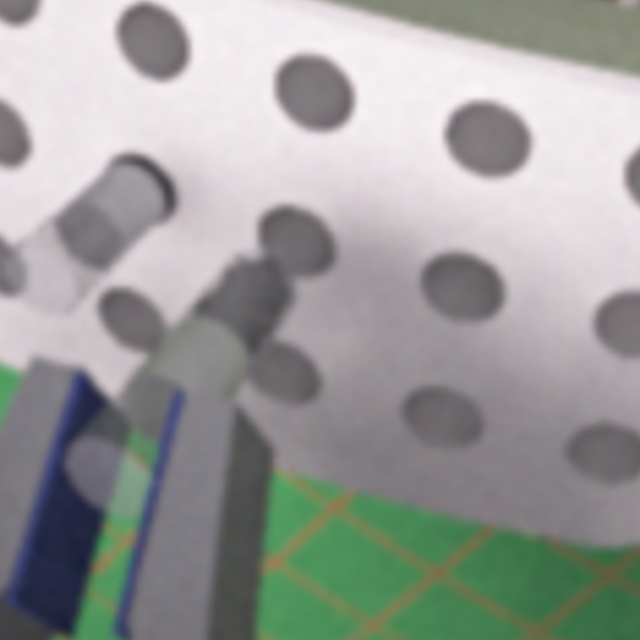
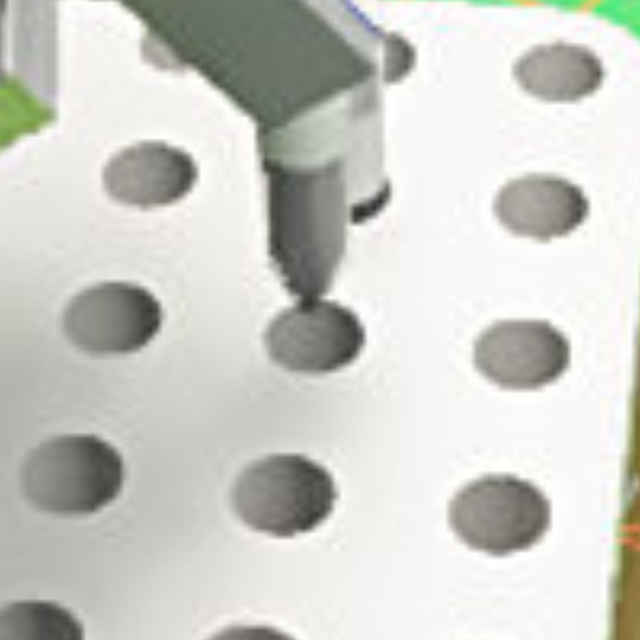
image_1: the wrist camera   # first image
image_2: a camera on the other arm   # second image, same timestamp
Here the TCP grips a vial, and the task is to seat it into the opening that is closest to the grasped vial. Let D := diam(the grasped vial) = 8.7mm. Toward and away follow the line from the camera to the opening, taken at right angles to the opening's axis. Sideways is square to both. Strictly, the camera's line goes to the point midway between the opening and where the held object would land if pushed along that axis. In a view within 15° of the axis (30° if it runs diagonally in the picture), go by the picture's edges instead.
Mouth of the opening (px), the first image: (295, 241)
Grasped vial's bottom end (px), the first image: (282, 255)
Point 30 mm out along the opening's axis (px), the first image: (202, 370)
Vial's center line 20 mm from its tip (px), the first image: (219, 339)
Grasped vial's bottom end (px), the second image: (310, 308)
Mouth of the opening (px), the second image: (315, 336)
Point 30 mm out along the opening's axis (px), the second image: (303, 113)
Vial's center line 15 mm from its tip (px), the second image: (305, 198)
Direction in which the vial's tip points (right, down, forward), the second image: [0.00, 0.79, 0.62]
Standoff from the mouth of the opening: 3.4 mm
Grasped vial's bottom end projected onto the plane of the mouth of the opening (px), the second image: (312, 332)
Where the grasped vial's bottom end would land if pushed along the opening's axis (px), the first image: (291, 243)

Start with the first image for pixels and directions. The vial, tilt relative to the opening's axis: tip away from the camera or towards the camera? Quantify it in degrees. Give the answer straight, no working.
0°

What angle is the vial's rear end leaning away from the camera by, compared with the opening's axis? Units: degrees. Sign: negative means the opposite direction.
0
